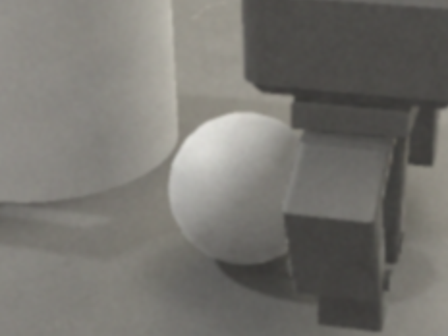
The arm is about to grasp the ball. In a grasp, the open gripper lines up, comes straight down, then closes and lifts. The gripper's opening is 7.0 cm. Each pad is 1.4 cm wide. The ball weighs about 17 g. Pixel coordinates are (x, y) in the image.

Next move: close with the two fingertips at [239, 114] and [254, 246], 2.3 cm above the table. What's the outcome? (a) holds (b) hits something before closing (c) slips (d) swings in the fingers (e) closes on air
a
